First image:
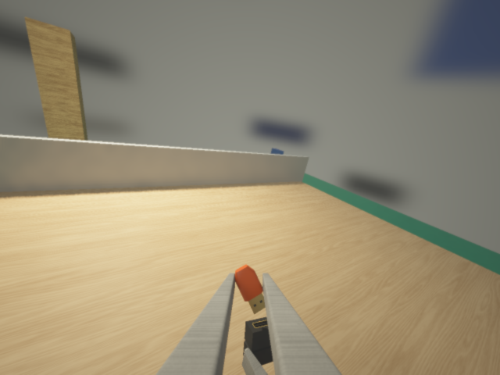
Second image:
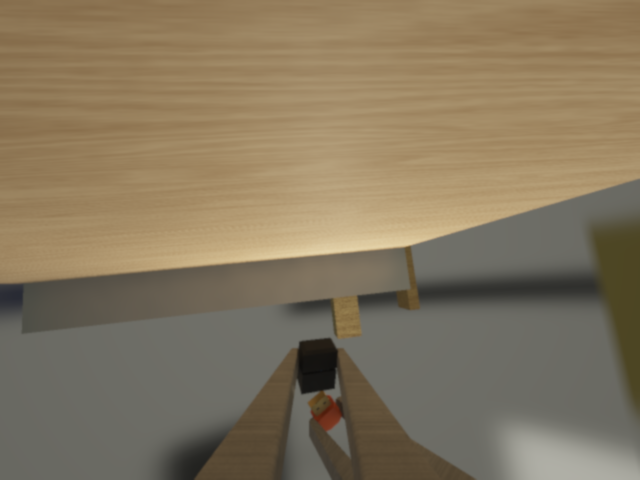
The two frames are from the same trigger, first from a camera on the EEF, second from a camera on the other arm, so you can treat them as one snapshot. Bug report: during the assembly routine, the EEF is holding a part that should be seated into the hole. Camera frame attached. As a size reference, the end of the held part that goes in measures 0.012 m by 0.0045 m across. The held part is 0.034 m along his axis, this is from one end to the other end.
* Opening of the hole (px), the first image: [261, 323]
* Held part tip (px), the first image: [260, 308]
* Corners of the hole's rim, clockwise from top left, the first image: [252, 323], [266, 320], [269, 324], [255, 327]
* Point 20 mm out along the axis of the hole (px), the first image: [263, 297]
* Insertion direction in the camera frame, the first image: [-0.08, 1.00, -0.02]
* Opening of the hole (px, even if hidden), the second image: [315, 383]
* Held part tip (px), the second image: [316, 398]
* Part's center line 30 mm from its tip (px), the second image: [330, 419]
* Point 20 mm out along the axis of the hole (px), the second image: [313, 410]
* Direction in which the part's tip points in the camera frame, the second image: [-0.32, -0.79, -0.51]
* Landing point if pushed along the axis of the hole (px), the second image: [317, 382]
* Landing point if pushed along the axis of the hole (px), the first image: [259, 324]
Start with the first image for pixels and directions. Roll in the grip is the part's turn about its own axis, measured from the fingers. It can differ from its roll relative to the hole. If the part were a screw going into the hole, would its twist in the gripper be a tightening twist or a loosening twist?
It would be a loosening twist of 12 degrees.
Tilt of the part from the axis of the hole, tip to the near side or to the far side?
Far side
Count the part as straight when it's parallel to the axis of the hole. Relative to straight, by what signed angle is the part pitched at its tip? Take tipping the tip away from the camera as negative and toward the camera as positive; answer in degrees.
-4°
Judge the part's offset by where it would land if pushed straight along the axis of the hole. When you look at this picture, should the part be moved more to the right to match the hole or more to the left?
right
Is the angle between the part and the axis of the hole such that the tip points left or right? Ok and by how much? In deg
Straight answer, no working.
Right, 30 deg
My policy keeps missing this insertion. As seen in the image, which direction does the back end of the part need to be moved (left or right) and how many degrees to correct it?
Right, 30 degrees
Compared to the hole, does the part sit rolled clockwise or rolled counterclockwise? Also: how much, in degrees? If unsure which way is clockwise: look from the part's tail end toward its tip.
Clockwise, 13 deg
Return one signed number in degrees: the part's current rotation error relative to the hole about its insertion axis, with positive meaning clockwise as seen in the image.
13
